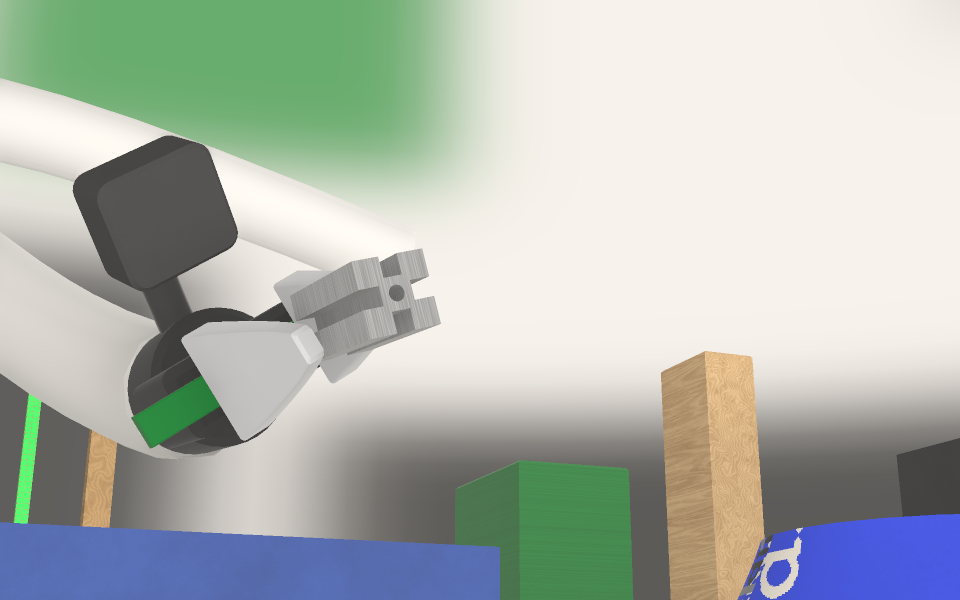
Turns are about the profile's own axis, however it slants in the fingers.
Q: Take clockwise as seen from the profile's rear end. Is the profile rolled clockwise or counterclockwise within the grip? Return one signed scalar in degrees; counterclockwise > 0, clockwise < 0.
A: 18
